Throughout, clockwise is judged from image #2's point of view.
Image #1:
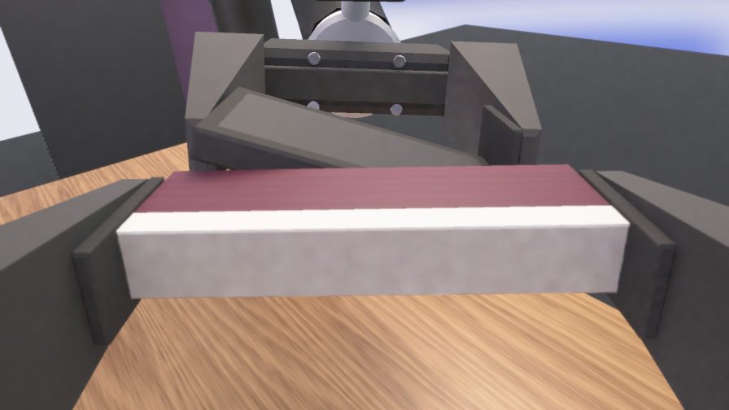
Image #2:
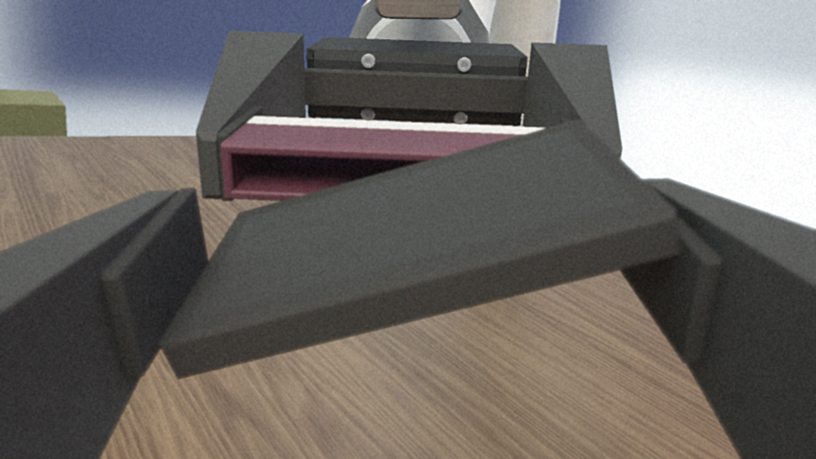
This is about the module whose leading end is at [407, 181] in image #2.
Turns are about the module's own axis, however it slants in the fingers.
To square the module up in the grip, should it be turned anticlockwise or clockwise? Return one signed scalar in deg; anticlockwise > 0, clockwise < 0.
-15

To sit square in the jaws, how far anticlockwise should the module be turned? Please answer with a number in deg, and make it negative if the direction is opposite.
-15
